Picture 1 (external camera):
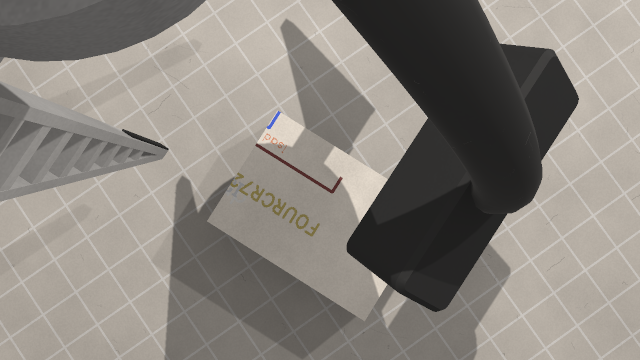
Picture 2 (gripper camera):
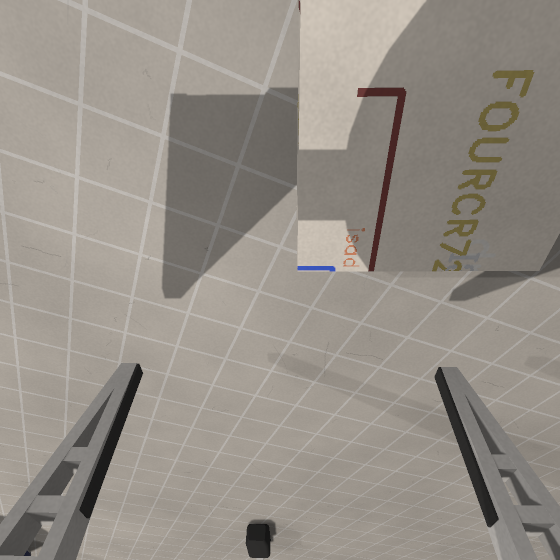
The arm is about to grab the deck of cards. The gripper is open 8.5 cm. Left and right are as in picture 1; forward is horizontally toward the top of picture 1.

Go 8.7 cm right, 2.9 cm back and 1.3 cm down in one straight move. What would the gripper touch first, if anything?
The deck of cards
